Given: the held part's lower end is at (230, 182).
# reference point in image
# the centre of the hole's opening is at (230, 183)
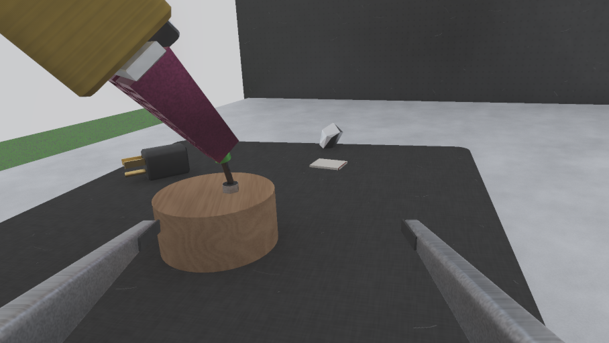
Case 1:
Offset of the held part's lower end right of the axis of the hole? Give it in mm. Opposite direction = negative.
0.4
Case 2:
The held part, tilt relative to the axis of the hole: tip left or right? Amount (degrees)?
Right, 9.9°
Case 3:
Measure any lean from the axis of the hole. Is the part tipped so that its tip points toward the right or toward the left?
Its tip points toward the right.
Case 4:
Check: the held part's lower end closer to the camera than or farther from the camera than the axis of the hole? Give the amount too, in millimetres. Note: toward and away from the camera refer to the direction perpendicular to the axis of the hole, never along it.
Closer, 1.1 mm
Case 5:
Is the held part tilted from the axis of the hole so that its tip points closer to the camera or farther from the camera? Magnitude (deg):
Hard to tell from this view: somewhere between 6.0° farther and 33.0° farther. I'd look again from closer, or from another side.
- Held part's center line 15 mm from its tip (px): (224, 163)
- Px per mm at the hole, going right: 1.6
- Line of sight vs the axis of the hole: 70.6°
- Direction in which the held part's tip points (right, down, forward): [0.15, 0.81, 0.57]
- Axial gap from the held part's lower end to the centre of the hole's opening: 0.9 mm
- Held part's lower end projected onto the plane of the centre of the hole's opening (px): (231, 183)
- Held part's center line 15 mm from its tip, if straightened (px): (228, 159)
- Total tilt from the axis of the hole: 18.0°
